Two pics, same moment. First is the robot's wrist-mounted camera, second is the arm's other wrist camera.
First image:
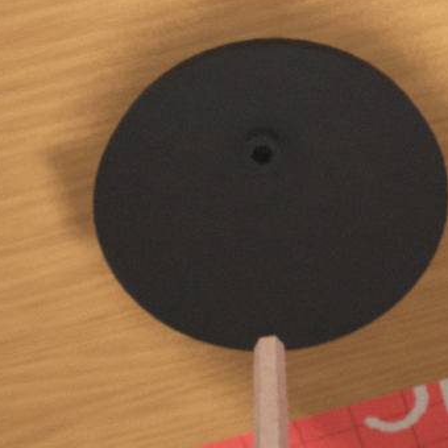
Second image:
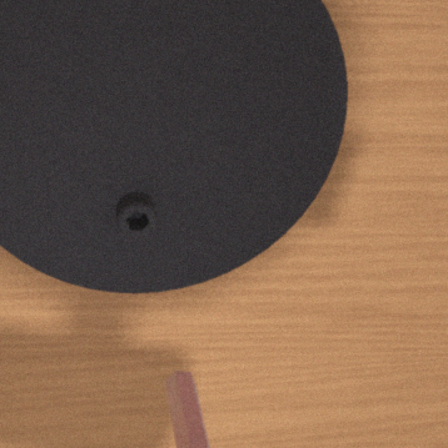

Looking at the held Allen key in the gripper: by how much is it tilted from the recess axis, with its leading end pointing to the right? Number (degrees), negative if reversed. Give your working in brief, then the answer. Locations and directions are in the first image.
Leading end at (269, 345)
10 mm back along its center line: (270, 414)
If it were straight, that would be at (270, 414)
The difference has a component of 0.0 px to the right
At about 9.33 px/mm, that's 0.0 / 9.33 = 0.0 mm
Its back end leans asin(0.0 / 10) = 0° that way
=> 0
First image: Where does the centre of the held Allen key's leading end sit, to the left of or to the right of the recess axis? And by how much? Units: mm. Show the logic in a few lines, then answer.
Leading end at (269, 345), recess at (262, 155)
Gap along the axis ≈ 44.0 mm
Pushed straight in, it lands at (265, 176)
Its miss has a component of 2.6 px to the right
Scale that way ≈ 5.22 px/mm
Offset = 2.6 / 5.22 = 0.5 mm
=> 0.5 mm right
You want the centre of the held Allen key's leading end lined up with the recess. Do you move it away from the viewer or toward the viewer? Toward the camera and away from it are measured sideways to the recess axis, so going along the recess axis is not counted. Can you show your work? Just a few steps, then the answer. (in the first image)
The first image: leading end at (269, 345), recess at (262, 155)
The second image: leading end at (179, 380), recess at (137, 221)
Let g be the gap along the axis, d the offset away from the first image's camera, and s the offset to the right in the first image
s ≈ 0.5 mm
In the first image it looks 23.6 mm out along the axis: 0.44 g + 0.9 d = 23.6
In the second image it looks 19.2 mm out along the axis: 0.52 g - 0.77 d - 0.38 s = 19.2
Solving: g = 44.2 mm, d = 4.6 mm
=> toward
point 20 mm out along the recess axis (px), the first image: (263, 210)
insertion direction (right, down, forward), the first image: [-0.11, -0.40, 0.91]
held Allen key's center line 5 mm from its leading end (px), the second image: (186, 414)
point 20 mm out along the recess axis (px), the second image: (149, 287)
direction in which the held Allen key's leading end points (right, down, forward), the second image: [-0.11, -0.40, 0.91]
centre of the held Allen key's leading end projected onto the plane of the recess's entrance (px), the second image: (143, 199)
